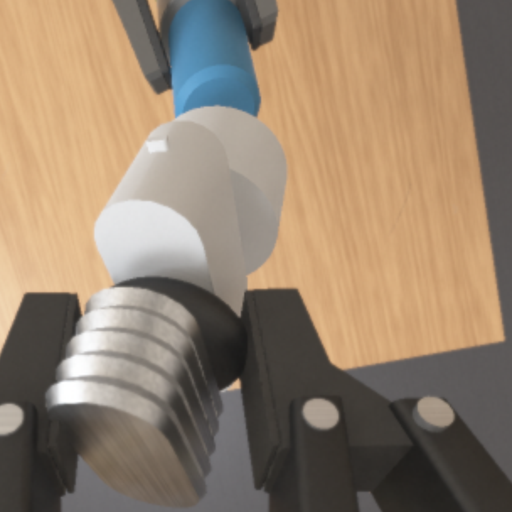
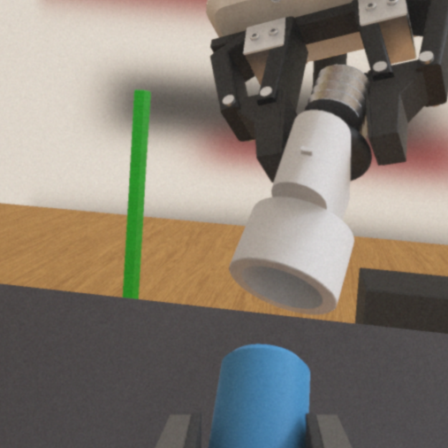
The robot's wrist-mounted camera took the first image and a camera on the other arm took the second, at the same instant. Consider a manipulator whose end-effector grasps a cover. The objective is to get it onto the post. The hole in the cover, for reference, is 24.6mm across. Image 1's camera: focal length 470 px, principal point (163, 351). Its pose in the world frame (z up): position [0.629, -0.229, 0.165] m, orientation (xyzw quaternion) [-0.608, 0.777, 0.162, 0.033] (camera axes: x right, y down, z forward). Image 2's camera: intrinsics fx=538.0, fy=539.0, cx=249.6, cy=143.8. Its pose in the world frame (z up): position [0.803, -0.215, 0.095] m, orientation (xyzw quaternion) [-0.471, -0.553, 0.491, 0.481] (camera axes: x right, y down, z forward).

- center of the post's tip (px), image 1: (218, 113)
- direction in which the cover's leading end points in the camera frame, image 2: [-0.34, 0.76, -0.56]
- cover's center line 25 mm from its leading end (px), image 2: (306, 215)
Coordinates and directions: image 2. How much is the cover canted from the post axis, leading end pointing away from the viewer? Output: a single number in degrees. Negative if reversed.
11
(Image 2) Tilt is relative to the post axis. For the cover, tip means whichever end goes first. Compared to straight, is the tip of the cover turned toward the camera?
No
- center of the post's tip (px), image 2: (266, 362)
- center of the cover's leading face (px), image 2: (281, 288)
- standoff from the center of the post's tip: 22 mm
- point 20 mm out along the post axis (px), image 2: (272, 294)
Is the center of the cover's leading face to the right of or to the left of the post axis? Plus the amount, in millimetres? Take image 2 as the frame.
2 mm right
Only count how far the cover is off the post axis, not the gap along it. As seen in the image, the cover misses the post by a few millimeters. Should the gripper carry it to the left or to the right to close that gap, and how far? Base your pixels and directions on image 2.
To the left, 2 mm
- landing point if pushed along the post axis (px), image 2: (274, 362)
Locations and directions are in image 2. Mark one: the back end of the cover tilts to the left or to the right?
right
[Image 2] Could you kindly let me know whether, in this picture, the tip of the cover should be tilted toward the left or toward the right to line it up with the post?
The tip should be tilted toward the right.
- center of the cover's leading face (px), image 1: (217, 173)
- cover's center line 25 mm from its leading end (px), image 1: (196, 243)
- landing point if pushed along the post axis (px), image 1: (209, 115)
